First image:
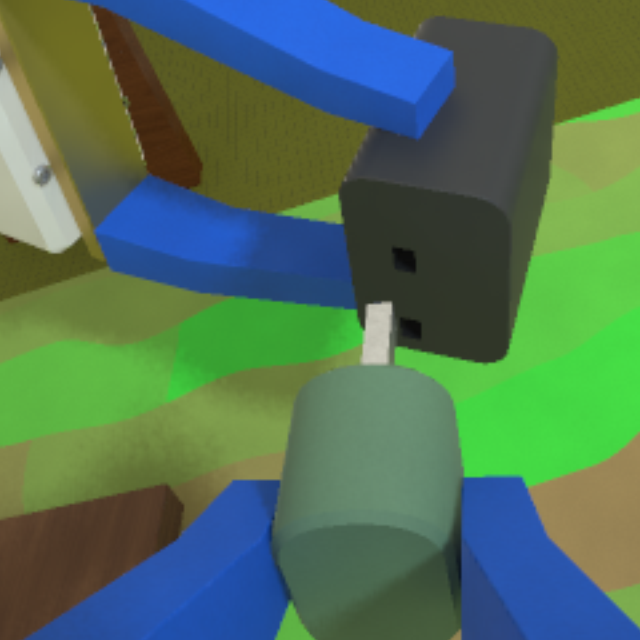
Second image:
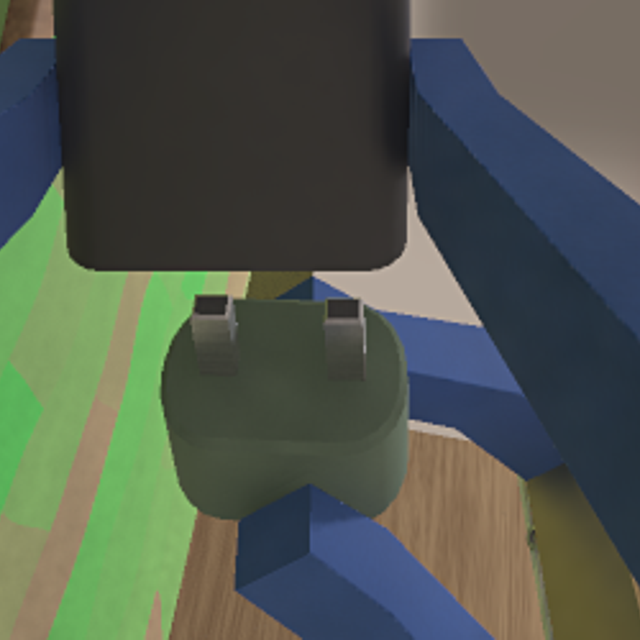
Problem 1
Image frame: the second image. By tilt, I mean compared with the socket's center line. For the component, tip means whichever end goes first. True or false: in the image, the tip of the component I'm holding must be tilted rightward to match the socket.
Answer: True
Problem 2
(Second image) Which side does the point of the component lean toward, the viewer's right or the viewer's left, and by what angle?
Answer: The viewer's left, 4°
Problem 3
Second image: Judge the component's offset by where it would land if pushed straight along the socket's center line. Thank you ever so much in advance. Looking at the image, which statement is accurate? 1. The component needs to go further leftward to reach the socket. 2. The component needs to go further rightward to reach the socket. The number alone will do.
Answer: 1
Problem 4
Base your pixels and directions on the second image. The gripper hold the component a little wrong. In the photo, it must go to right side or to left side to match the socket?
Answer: Left side
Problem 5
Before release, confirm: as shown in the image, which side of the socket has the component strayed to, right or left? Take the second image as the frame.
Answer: Right
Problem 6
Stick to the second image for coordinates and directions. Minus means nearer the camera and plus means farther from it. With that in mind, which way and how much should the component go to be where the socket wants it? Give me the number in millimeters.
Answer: -2 mm
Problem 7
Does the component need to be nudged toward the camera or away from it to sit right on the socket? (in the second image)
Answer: Toward it
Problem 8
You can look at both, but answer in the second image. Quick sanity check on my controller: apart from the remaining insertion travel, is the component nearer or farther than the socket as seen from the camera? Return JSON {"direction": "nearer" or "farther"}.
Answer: {"direction": "farther"}
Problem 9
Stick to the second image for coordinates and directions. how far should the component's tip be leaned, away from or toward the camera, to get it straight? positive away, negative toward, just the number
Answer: +14°
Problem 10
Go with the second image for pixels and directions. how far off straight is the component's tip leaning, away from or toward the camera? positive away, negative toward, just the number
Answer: -14°
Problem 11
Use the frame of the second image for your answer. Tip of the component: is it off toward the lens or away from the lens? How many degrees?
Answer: Toward the lens, 14°
